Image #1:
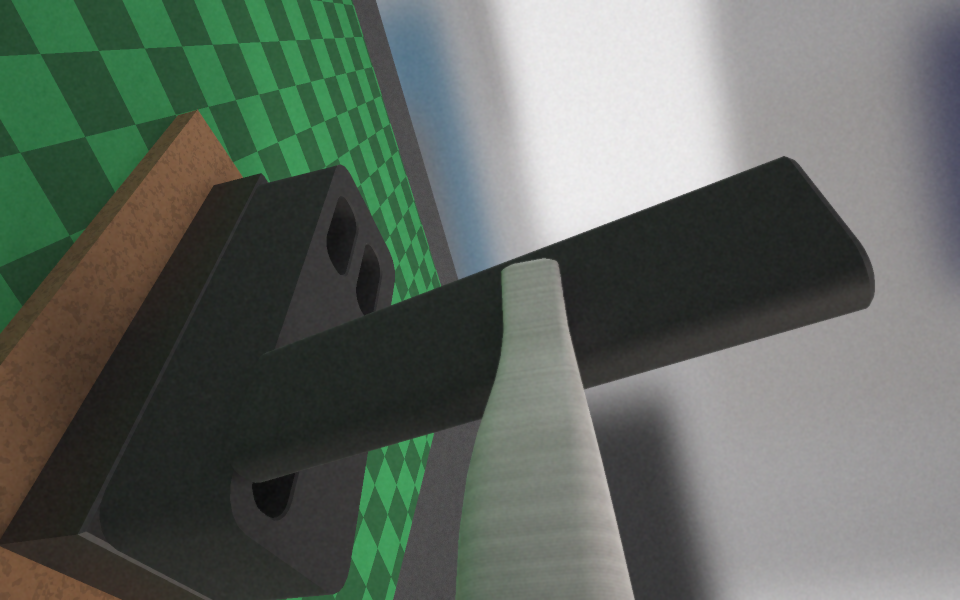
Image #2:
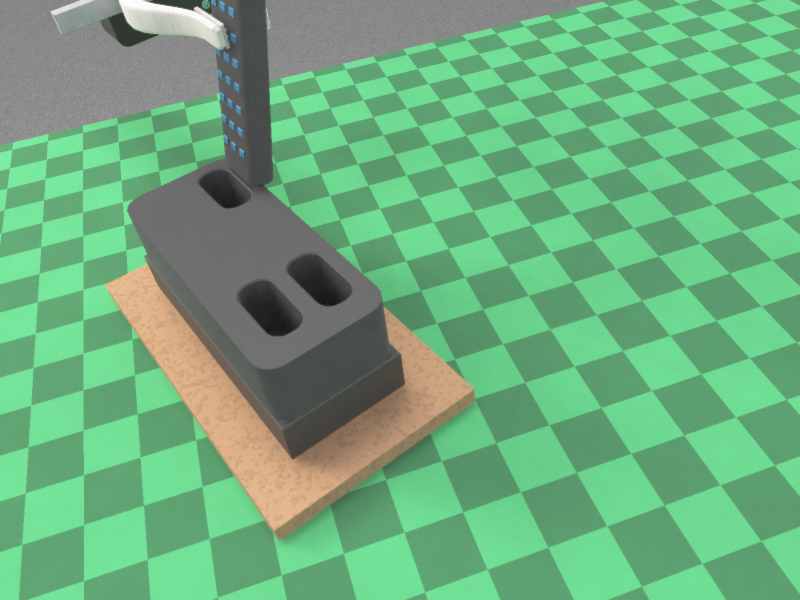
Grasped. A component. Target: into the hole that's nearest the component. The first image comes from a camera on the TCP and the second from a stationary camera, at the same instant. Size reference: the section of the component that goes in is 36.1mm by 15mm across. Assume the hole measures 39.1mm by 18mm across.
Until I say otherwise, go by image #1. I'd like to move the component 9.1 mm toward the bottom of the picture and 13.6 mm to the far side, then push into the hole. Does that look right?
No. Tilt the component's back end 7° toward the bottom of the picture and 9° to the far side, pivoting on its tip. Then make that move, and guide it straight in.
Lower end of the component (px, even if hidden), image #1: [261, 414]
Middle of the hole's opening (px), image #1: [285, 445]
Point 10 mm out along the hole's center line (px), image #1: [317, 440]
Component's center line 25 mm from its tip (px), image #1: [339, 388]
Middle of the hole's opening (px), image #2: [224, 187]
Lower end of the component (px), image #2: [249, 171]
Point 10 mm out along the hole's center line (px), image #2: [219, 172]
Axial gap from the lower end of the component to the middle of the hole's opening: 2.3 mm
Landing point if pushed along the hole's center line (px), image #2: [250, 174]
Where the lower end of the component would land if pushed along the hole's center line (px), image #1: [253, 416]
